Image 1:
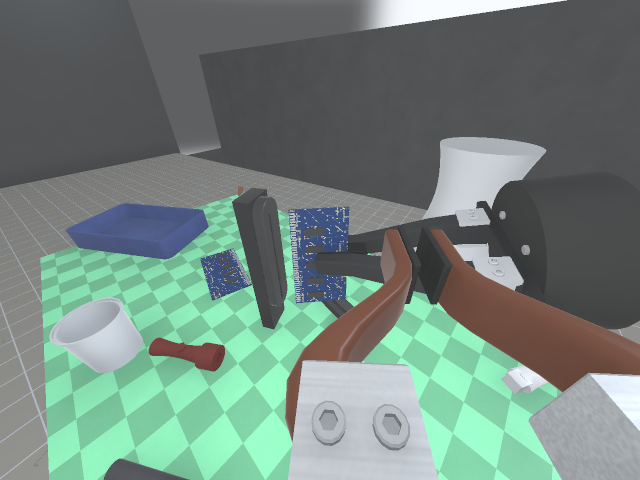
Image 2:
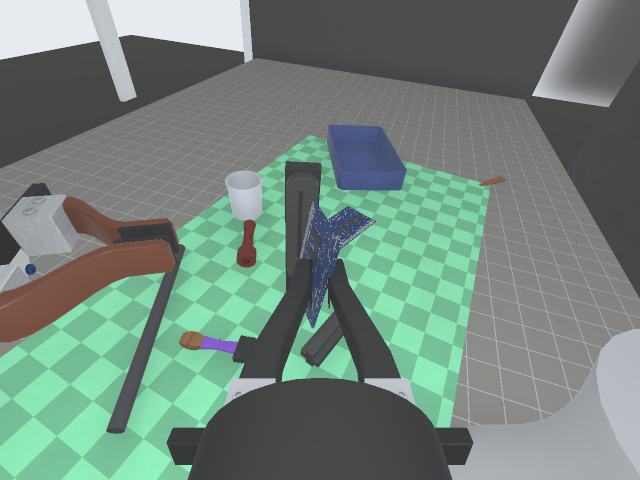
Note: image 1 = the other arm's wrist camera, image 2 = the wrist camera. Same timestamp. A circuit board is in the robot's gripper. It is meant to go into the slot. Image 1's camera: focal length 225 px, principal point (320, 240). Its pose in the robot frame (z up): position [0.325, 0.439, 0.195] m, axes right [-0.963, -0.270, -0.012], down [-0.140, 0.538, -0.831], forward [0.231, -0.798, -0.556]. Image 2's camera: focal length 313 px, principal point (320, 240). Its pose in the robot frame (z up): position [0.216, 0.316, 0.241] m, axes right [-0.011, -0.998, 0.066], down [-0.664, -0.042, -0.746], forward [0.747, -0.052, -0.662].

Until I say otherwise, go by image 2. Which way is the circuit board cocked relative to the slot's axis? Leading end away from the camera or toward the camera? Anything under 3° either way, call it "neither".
neither
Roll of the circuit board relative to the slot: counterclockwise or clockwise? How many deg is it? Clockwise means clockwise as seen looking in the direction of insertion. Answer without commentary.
Clockwise, 9°
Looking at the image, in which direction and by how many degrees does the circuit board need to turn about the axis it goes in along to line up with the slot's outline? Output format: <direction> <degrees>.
counterclockwise 9
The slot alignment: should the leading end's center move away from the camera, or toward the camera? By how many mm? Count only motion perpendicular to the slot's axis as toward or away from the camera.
Away, 1.2 mm
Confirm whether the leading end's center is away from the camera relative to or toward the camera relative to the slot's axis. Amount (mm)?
Toward, 1.2 mm
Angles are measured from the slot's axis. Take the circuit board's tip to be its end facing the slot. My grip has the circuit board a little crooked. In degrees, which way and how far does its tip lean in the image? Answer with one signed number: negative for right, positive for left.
22°
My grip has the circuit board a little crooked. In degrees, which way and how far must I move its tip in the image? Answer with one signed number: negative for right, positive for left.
-22°
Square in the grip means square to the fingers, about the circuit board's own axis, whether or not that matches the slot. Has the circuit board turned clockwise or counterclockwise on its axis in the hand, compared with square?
Clockwise
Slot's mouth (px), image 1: (277, 261)
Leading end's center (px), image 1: (292, 260)
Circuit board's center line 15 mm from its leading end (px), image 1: (312, 259)
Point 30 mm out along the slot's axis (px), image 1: (314, 268)
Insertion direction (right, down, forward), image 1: [-0.96, -0.14, 0.23]
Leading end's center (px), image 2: (302, 247)
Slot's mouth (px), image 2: (299, 237)
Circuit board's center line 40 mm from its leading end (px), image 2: (324, 288)
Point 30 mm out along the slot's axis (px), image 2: (297, 266)
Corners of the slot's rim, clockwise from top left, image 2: (298, 192), (302, 192), (299, 273), (296, 273)
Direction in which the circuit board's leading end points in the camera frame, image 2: [-0.38, -0.64, 0.67]
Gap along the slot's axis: 11.5 mm
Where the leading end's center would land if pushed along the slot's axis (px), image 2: (303, 236)
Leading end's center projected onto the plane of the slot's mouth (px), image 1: (278, 258)
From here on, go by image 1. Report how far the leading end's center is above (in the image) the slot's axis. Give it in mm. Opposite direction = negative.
2.8
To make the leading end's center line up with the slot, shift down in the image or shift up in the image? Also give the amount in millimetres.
Down, 2.8 mm
